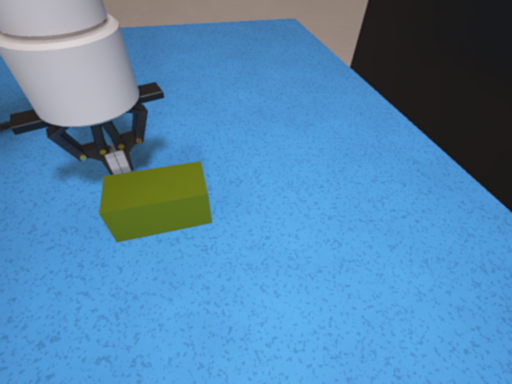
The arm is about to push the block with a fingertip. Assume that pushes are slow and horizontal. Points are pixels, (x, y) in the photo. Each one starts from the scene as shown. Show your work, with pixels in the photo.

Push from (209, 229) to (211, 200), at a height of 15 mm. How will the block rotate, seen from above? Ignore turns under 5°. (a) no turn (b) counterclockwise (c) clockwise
Center of mass: (160, 200)
Looking along the push, its line passes 43 mm right of the center of mass.
Pushing on the right turns it counterclockwise.
Answer: b

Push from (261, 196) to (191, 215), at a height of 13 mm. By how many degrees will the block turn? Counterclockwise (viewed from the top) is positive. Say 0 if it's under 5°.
Center of mass: (160, 200)
Looking along the push, its line passes 20 mm left of the center of mass.
Pushing on the left turns it clockwise.
Answer: -23

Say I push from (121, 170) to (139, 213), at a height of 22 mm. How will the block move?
Center of mass: (160, 200)
Looking along the push, its line passes 19 mm right of the center of mass.
Pushing on the right turns it counterclockwise.
Answer: It slides, and turns counterclockwise by about 40° (seen from above).

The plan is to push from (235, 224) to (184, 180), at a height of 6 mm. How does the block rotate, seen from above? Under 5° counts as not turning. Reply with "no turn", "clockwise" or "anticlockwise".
Center of mass: (160, 200)
Looking along the push, its line passes 35 mm right of the center of mass.
Pushing on the right turns it counterclockwise.
Answer: anticlockwise

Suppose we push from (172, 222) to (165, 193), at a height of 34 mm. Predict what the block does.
Center of mass: (160, 200)
Looking along the push, its line passes 6 mm right of the center of mass.
Pushing on the right turns it counterclockwise.
Answer: It slides, and turns counterclockwise by about 20° (seen from above).

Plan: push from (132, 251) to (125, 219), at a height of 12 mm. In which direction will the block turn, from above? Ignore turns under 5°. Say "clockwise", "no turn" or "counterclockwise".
Center of mass: (160, 200)
Looking along the push, its line passes 31 mm left of the center of mass.
Pushing on the left turns it clockwise.
Answer: clockwise

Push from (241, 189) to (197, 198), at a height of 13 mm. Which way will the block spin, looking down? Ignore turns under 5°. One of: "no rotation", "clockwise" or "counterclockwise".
Center of mass: (160, 200)
The line of the push goes through the center of mass.
That leaves almost no lever to turn it.
Answer: no rotation
